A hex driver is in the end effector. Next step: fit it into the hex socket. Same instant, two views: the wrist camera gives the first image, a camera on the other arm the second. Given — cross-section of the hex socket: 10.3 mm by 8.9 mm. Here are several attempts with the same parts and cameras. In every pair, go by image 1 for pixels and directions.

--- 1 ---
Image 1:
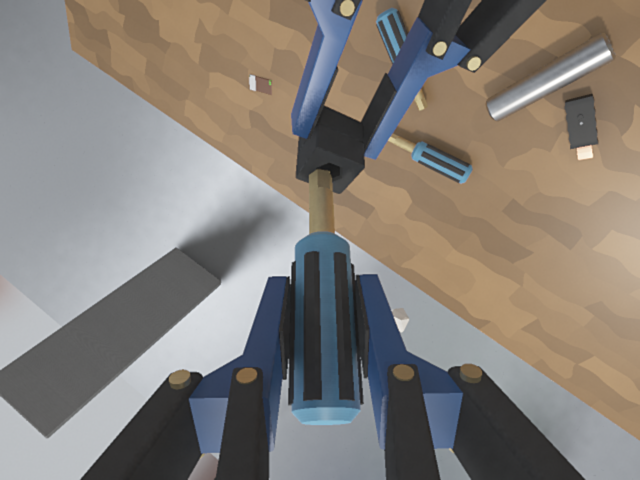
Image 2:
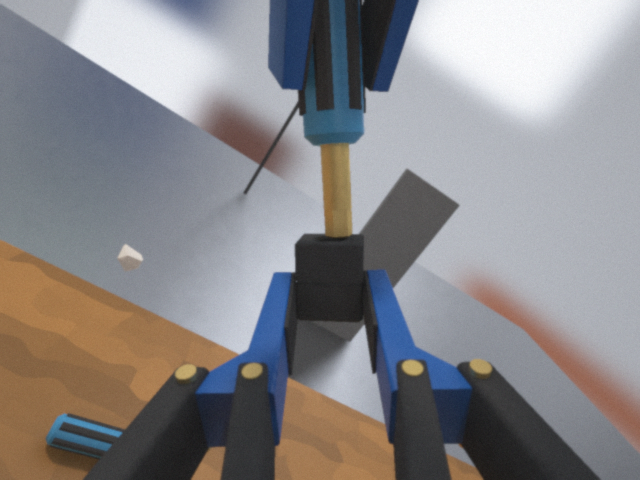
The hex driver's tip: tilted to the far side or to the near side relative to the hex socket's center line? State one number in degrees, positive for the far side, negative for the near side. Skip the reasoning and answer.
-2
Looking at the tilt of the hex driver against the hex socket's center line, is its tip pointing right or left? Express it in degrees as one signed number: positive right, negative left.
-3
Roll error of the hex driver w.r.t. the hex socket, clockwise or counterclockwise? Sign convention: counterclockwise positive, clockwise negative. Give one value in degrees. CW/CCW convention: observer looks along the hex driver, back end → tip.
+13
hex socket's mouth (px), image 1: [329, 173]
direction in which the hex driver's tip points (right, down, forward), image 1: [-0.02, -0.86, 0.51]

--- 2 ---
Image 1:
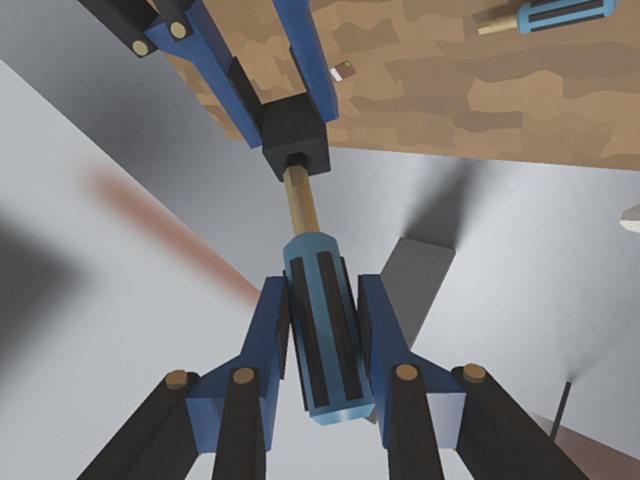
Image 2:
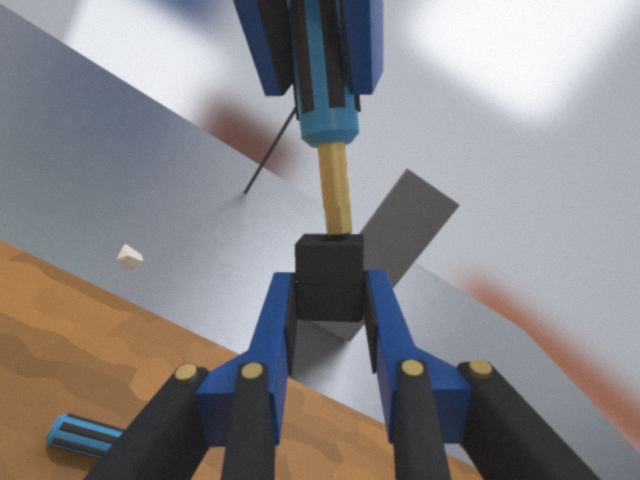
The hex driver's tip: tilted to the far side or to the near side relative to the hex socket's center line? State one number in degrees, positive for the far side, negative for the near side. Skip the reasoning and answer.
-3
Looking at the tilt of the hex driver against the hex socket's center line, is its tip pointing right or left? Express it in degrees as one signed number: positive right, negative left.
-7
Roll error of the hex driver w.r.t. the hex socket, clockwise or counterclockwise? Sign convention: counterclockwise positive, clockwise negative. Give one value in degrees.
-14
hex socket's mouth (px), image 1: [297, 162]
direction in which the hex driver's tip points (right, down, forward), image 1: [-0.19, -0.88, 0.43]

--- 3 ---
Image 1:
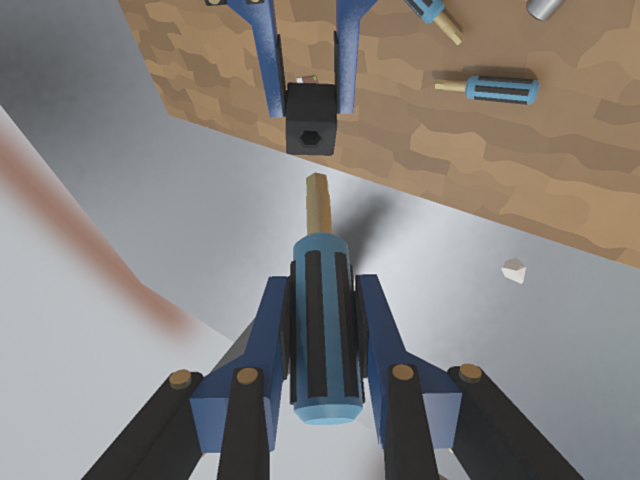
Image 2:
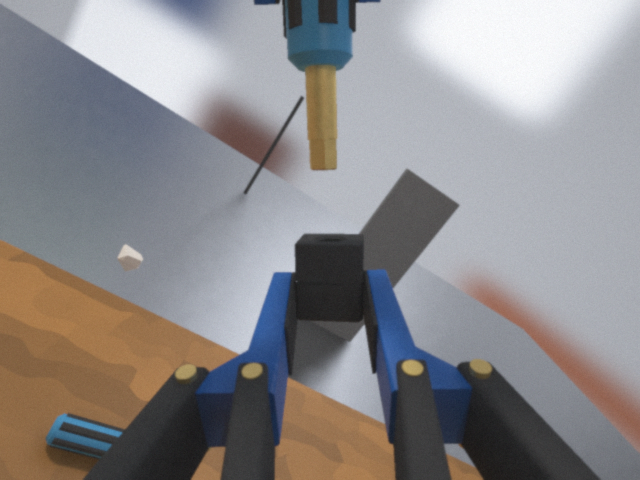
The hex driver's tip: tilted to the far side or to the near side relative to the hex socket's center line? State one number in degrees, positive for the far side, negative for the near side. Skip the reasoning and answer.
+2
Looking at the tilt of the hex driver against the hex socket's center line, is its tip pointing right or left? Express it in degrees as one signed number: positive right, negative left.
-1
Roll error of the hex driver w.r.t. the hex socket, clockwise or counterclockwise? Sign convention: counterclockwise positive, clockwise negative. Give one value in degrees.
-16
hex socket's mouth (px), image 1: [310, 139]
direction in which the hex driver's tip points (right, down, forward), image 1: [-0.04, -0.84, 0.54]

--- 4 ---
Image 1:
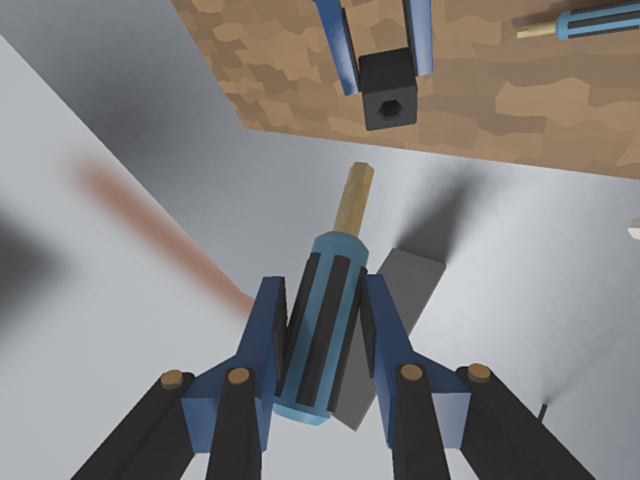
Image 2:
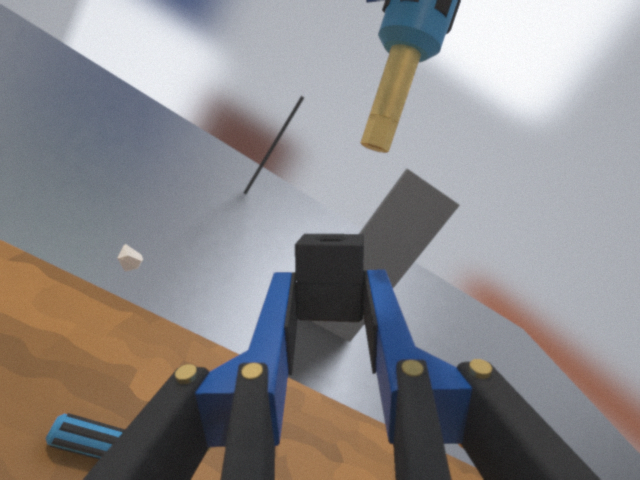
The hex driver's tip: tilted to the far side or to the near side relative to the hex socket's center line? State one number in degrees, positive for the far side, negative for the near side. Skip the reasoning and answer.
-5
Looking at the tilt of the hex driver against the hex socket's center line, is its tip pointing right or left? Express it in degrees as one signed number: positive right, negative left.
+18
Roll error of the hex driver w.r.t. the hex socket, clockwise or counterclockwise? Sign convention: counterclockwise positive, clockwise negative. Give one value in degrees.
0
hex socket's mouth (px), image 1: [390, 110]
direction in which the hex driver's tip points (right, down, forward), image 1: [0.26, -0.90, 0.35]
